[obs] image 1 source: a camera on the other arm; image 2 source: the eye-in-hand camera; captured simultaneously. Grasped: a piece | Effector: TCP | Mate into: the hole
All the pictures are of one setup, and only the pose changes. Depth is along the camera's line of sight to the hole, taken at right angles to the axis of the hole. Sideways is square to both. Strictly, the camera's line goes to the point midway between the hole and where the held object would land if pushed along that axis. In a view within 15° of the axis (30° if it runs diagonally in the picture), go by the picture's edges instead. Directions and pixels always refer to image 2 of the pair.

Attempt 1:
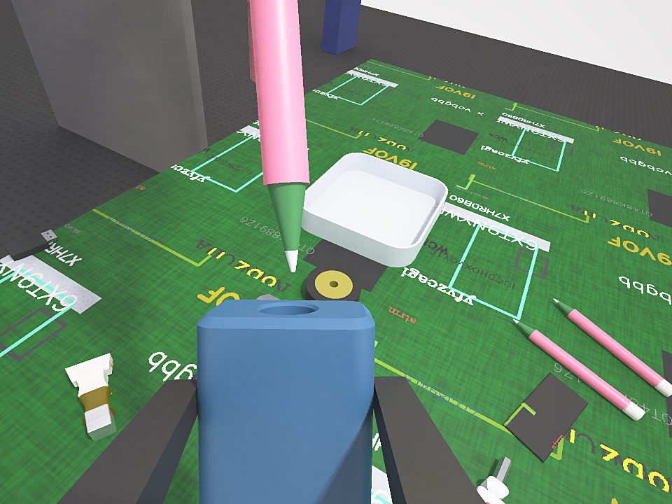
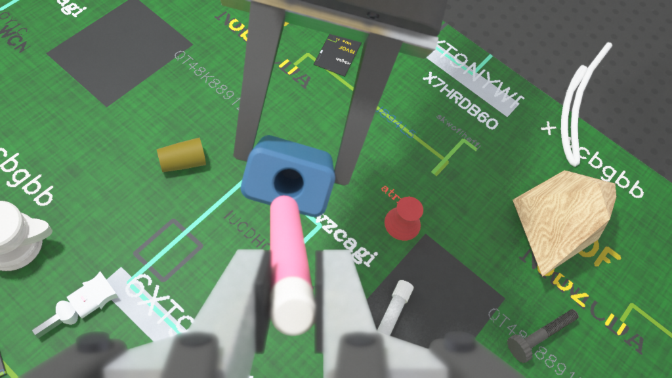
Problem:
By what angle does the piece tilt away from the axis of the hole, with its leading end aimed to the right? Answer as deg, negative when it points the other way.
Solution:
-4
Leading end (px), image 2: [283, 197]
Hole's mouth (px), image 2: [288, 183]
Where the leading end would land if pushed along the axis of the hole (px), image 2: [284, 193]

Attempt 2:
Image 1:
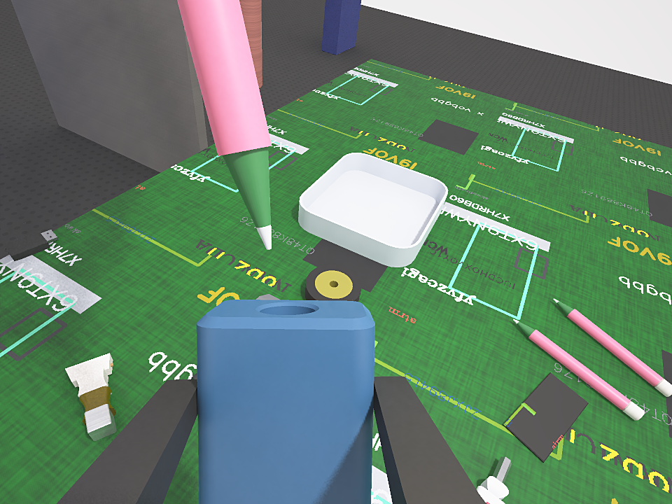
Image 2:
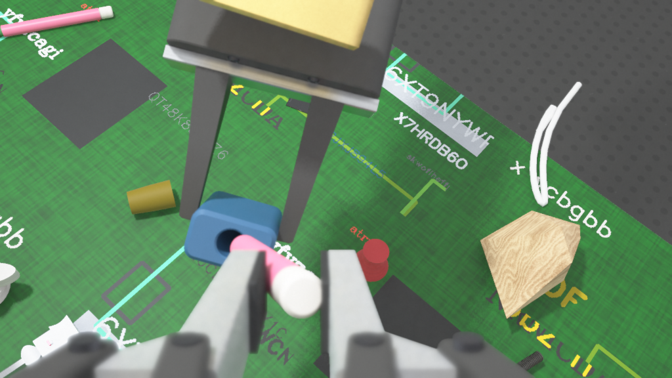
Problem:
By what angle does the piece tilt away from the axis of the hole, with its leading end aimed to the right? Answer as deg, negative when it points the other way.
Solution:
-9
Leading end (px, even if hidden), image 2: [237, 243]
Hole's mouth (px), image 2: [230, 244]
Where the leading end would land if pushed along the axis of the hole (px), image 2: [241, 235]

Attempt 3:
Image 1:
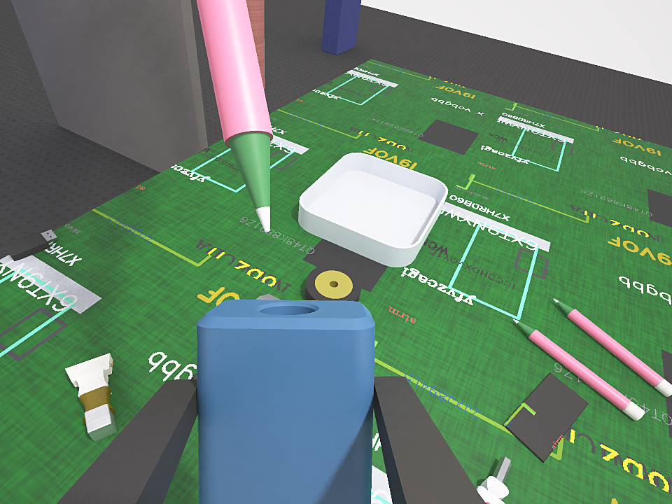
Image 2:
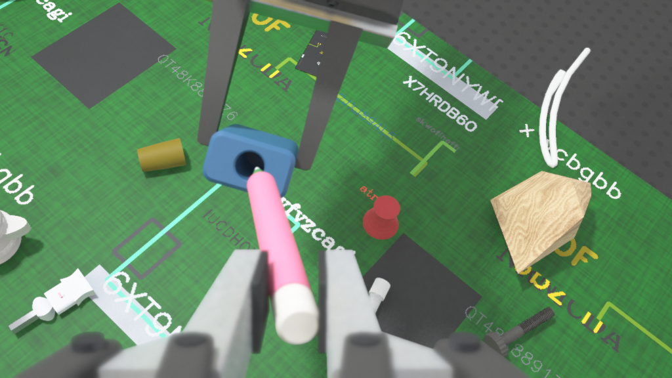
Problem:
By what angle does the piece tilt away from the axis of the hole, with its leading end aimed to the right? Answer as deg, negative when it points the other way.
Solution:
-10
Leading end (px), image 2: [256, 168]
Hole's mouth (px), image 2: [249, 166]
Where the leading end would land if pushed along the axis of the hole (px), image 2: [260, 162]

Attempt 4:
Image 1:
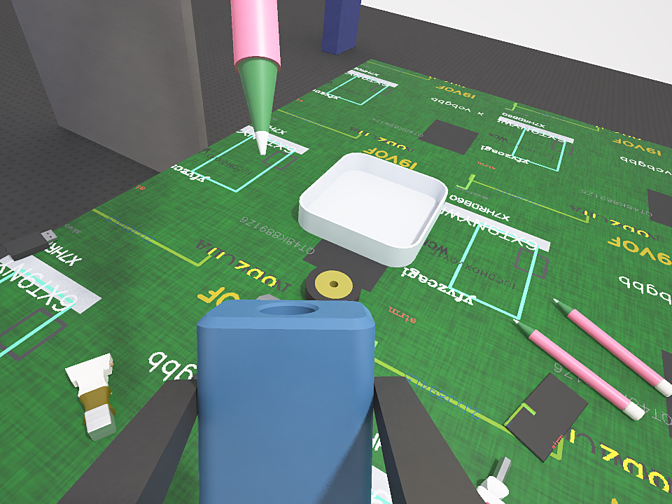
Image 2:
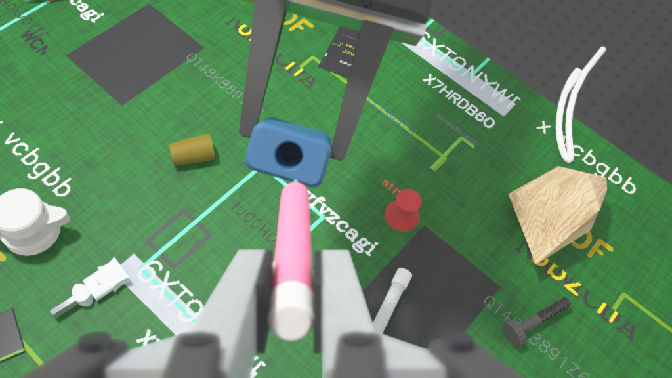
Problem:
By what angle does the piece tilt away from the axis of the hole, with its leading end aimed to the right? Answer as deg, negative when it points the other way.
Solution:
-2
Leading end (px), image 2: [295, 181]
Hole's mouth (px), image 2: [288, 155]
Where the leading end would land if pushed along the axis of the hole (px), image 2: [299, 169]

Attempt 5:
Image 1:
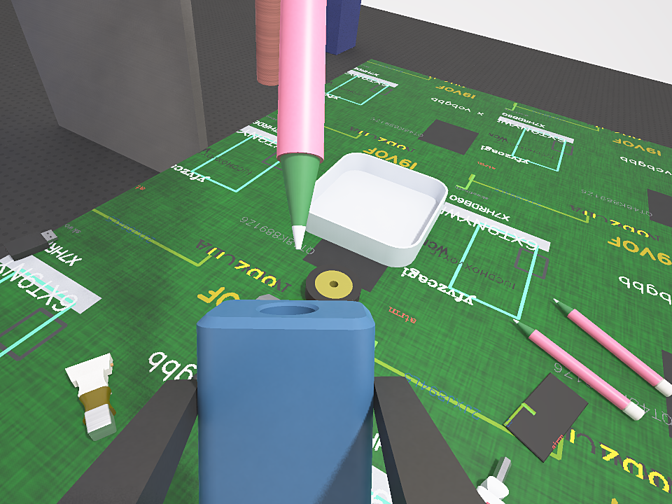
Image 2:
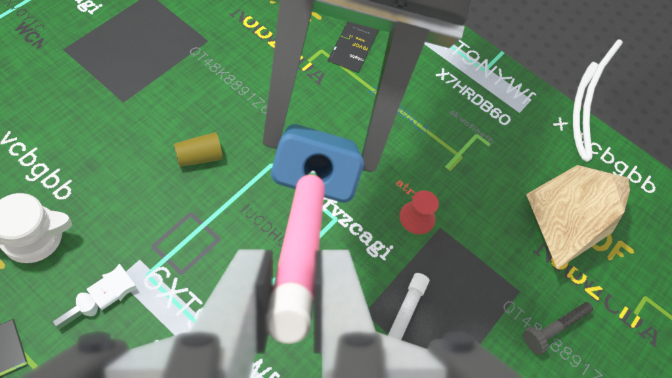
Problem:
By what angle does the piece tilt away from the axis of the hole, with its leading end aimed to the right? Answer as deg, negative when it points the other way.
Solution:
2
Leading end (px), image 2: [313, 172]
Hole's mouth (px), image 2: [318, 169]
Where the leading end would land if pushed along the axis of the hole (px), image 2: [313, 167]
